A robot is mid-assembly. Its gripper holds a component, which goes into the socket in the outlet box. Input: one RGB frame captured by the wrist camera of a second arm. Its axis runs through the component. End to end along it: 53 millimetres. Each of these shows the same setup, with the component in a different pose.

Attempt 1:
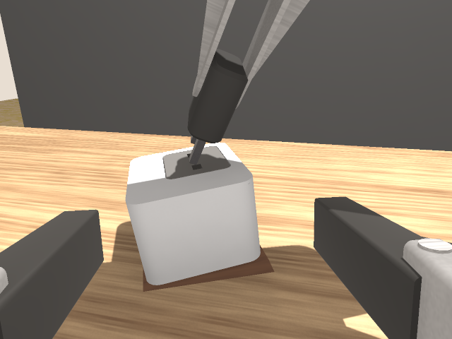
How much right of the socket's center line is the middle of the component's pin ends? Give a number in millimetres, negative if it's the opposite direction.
0.4
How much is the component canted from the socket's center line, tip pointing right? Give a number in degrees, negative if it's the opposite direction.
-27.4
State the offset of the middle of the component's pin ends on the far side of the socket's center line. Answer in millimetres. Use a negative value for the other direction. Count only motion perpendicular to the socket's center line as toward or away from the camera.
-3.7
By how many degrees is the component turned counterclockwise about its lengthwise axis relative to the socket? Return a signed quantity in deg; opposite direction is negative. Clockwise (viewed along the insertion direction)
-8.1
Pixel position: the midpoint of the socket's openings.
(194, 160)
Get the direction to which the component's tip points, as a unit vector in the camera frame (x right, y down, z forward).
[-0.38, 0.79, 0.48]

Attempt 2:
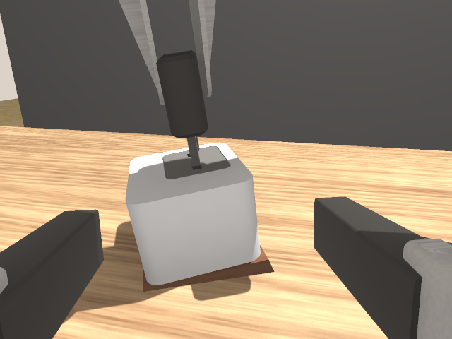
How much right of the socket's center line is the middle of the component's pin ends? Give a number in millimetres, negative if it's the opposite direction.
1.5
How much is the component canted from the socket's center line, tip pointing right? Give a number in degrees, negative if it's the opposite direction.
1.0
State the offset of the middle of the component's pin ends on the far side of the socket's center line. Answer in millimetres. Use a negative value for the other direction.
-11.0
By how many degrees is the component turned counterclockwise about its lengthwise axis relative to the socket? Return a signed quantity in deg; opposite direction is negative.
-8.1
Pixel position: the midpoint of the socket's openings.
(194, 160)
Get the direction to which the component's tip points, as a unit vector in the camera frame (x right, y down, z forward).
[0.14, 0.91, 0.40]

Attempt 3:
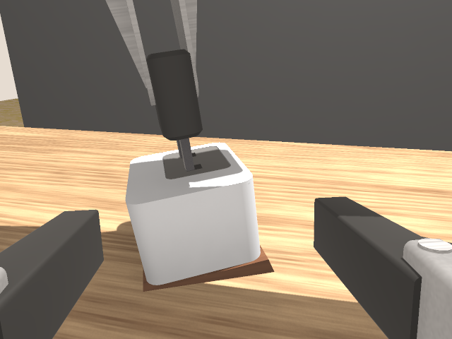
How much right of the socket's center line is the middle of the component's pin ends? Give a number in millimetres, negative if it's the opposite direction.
-4.2
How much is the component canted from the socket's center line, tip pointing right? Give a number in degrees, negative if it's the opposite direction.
0.6
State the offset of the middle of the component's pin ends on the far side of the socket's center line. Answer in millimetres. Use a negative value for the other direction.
-21.6
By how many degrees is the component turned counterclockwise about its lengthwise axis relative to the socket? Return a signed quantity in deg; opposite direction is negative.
1.5
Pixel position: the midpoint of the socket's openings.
(194, 160)
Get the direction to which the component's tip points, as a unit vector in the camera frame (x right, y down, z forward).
[0.14, 0.93, 0.35]

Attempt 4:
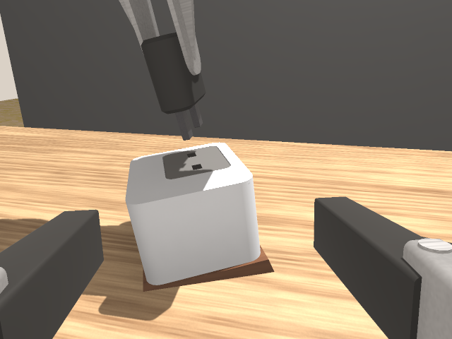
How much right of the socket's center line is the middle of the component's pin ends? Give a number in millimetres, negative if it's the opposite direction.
2.6
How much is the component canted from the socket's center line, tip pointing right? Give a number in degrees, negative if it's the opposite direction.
6.2
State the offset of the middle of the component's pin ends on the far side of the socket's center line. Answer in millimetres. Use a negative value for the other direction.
5.8
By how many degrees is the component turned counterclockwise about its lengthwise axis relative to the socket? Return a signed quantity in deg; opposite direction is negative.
-24.3
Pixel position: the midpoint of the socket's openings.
(194, 160)
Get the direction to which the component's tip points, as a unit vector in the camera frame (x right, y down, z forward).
[0.23, 0.89, 0.38]

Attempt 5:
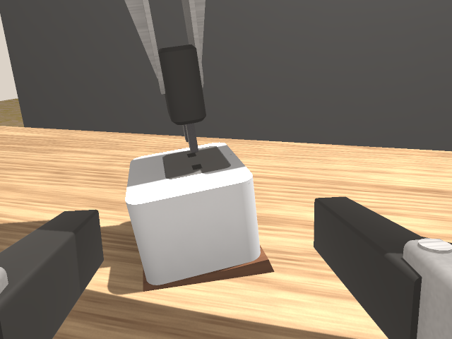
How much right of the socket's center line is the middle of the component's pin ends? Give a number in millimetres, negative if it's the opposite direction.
0.0
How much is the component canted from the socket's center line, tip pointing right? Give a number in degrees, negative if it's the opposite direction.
0.0
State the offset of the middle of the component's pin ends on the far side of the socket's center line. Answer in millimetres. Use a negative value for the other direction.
0.0
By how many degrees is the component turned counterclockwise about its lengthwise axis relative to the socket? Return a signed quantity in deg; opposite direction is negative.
0.0
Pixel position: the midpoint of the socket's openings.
(194, 160)
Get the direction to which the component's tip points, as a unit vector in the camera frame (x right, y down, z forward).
[0.12, 0.92, 0.37]

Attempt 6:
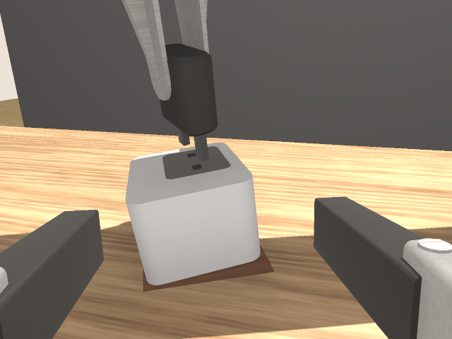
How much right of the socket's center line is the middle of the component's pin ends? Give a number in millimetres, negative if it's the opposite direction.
0.5
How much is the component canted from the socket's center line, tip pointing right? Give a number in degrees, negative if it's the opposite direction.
-1.4
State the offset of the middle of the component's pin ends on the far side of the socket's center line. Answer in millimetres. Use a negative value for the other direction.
-7.3
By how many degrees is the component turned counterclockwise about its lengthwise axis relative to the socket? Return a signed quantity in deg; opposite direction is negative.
17.3
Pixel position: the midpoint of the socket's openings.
(194, 160)
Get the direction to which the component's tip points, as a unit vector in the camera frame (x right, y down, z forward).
[0.07, 0.85, 0.52]

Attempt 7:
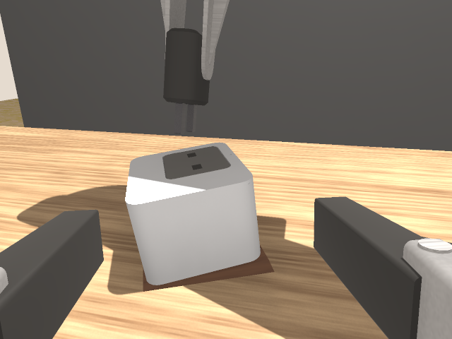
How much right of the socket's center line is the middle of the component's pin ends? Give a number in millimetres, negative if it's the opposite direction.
-2.3
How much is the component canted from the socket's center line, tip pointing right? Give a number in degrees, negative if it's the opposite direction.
-13.4
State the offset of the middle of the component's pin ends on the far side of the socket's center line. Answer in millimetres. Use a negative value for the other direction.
7.4
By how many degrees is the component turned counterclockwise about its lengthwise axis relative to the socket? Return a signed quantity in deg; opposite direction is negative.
-23.4
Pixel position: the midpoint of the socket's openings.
(194, 160)
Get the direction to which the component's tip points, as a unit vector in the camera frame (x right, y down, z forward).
[-0.08, 0.98, 0.17]

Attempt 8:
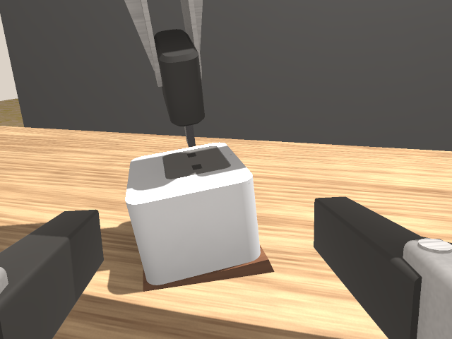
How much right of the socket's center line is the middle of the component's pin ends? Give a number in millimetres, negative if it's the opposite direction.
-1.1
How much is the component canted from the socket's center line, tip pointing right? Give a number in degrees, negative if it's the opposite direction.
-1.1
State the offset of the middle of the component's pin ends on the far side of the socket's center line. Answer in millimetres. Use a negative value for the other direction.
8.1
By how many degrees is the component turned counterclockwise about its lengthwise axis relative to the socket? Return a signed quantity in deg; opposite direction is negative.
0.9
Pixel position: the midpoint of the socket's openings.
(194, 160)
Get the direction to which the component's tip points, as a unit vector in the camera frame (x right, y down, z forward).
[0.05, 0.75, 0.66]
